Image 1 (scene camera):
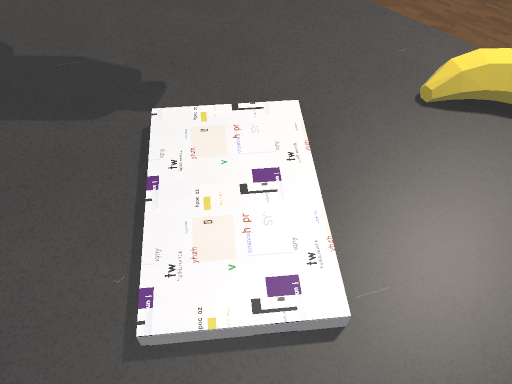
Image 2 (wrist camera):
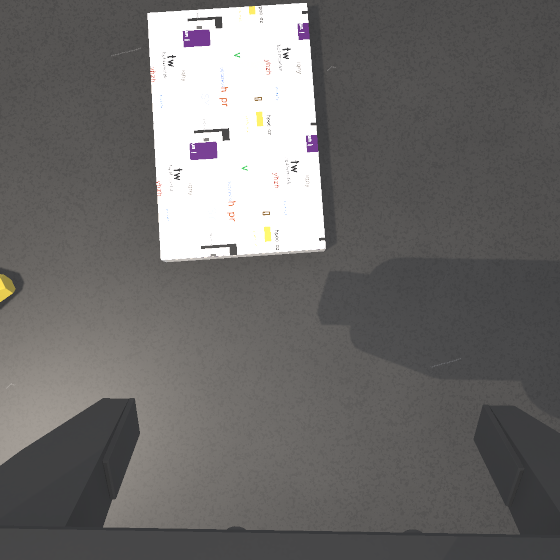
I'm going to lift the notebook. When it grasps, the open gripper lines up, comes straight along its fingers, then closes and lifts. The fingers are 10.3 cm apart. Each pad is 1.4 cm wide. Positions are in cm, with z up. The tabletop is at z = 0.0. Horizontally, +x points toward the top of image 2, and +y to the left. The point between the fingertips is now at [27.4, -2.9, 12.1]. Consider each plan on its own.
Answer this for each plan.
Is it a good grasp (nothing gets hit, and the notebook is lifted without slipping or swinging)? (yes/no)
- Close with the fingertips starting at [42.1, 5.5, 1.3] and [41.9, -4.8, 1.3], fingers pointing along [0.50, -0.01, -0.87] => yes
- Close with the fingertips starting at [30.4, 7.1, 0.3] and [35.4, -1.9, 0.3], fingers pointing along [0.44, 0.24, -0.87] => no
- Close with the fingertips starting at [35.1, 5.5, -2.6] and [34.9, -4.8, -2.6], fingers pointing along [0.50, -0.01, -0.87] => no
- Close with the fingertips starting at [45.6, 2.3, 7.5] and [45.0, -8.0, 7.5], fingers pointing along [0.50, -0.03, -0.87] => no
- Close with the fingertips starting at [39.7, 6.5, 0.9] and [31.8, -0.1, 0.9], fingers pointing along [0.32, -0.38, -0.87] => no
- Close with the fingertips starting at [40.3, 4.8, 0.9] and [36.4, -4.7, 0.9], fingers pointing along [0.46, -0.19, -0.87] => no
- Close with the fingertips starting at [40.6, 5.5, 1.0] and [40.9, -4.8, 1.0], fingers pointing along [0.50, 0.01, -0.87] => yes
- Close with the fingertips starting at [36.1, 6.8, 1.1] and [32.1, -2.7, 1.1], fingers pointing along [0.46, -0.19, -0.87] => no
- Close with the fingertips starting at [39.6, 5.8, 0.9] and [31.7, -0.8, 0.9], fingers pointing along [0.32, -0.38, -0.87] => no
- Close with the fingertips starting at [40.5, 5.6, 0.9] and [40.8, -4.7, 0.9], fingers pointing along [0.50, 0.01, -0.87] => yes
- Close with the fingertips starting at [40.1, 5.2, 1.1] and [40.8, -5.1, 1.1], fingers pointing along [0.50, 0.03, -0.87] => yes
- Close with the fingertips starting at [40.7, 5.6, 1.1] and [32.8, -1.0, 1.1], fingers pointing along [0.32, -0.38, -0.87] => no
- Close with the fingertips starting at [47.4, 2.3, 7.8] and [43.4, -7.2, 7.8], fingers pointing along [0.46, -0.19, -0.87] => no
